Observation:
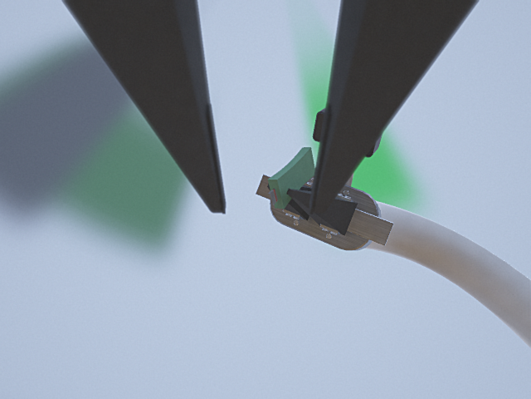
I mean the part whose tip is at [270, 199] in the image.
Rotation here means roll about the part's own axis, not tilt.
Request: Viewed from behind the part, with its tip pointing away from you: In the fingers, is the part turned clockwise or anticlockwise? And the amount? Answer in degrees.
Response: clockwise, 19°
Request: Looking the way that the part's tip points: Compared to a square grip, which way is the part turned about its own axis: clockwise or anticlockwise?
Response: clockwise
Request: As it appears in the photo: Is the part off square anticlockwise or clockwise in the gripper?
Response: anticlockwise
